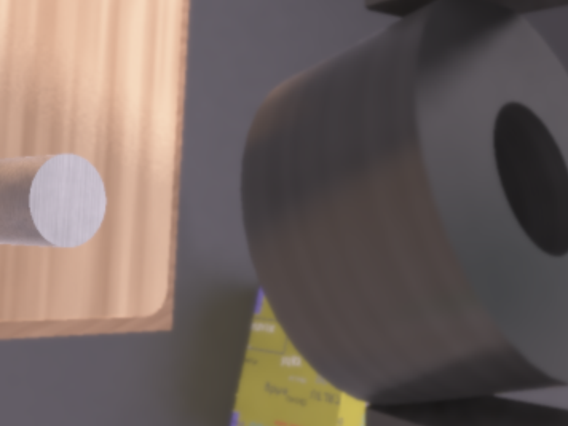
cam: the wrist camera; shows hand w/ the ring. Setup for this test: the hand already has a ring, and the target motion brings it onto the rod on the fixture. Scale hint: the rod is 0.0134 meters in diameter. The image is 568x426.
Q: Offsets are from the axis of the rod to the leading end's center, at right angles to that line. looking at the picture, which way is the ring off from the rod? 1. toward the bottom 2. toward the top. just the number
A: 1
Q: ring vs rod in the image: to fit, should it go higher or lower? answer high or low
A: high
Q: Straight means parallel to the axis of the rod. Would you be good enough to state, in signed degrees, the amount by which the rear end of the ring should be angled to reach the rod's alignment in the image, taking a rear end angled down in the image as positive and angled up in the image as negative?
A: +15°
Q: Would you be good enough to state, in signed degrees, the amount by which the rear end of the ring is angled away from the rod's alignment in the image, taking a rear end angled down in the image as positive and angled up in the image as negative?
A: -15°
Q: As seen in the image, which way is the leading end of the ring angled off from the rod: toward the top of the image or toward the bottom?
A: bottom
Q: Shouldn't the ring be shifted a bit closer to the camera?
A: Yes
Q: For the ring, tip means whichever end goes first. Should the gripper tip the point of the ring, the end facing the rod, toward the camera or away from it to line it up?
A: Toward the camera
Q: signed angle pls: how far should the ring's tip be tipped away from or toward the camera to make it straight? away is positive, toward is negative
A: -4°
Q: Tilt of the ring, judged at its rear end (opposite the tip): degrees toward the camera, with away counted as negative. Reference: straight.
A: 4°
